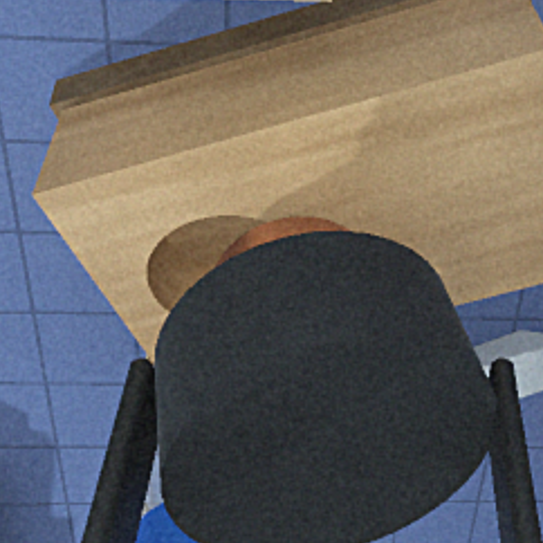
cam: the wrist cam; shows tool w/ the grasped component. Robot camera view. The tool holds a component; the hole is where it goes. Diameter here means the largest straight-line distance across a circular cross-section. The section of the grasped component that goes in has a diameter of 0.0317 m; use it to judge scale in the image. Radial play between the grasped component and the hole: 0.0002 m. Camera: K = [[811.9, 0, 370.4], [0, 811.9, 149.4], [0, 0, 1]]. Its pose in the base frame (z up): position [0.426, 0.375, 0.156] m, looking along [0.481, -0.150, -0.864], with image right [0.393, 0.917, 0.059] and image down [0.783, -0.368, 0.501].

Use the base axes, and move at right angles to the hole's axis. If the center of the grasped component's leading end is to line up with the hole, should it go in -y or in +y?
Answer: -y

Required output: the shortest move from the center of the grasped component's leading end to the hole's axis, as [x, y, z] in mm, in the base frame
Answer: [-3.4, -11.4, 0.3]

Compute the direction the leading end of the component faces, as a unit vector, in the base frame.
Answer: [-0.15, -0.15, -0.98]

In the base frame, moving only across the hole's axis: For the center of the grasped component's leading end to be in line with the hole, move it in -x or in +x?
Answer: -x

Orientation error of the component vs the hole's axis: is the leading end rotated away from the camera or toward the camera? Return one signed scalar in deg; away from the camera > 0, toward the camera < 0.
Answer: +3

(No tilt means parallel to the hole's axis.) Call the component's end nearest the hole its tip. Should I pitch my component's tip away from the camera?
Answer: No.

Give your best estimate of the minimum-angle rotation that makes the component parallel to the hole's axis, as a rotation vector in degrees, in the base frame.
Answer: [9, -1, -1]

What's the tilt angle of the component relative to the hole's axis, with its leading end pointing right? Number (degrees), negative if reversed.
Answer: -9

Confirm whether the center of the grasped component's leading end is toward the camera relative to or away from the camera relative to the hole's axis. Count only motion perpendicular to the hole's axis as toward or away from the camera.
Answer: Toward

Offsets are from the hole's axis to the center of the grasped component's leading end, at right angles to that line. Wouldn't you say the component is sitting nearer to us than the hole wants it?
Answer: Yes
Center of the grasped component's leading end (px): (290, 277)
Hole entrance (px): (230, 276)
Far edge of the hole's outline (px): (231, 330)
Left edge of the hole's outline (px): (146, 276)
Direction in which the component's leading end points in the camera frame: [-0.25, -0.56, 0.79]
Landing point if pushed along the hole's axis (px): (290, 267)
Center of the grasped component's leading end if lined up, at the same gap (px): (229, 286)
